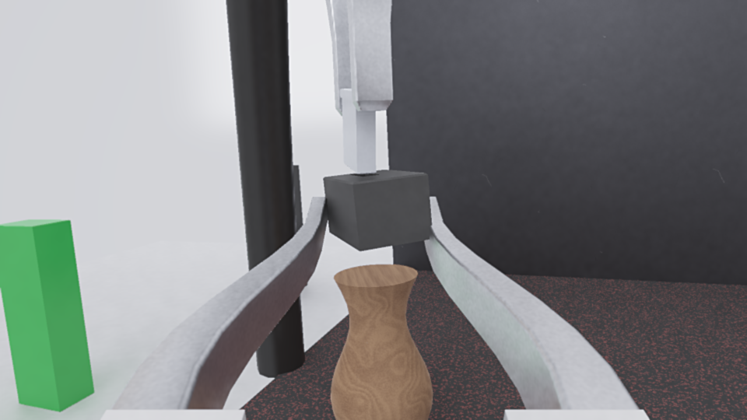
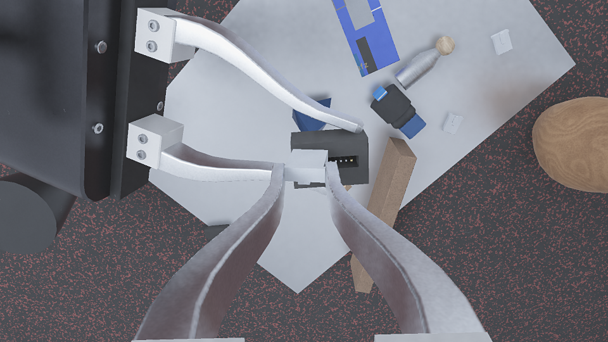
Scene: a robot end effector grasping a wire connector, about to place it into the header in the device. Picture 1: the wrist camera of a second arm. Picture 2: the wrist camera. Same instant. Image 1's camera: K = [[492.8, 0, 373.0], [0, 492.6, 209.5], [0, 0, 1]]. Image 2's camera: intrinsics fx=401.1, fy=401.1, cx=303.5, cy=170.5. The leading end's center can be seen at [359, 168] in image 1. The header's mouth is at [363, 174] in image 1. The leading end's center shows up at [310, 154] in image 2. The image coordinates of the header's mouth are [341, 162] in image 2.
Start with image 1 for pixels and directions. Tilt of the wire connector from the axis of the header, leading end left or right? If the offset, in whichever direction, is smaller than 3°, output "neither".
Left
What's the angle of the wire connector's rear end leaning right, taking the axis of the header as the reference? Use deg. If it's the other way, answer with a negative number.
5
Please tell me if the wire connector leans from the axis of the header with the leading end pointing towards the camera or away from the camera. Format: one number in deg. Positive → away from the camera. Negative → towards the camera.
8
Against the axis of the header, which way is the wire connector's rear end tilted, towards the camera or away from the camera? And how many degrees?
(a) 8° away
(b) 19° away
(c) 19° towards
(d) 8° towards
d
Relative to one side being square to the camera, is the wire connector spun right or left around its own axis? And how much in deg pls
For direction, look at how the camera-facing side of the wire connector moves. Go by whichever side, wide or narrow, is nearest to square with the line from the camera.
Right, 15°
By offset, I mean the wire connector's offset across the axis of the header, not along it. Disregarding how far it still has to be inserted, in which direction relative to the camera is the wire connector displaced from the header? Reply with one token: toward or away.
toward
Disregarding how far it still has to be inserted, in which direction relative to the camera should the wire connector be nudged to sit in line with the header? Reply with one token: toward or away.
away
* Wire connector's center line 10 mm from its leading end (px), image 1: [358, 126]
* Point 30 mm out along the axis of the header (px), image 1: [351, 58]
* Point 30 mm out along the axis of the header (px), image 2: [350, 194]
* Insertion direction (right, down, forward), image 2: [-0.01, -0.36, 0.93]
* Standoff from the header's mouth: 0.0025 m
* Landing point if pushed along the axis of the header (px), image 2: [310, 152]
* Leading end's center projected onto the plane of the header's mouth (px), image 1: [360, 178]
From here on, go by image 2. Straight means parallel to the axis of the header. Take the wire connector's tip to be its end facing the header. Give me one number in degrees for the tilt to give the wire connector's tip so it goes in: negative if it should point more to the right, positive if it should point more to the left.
+9°
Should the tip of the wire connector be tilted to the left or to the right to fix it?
The tip should be tilted to the left.
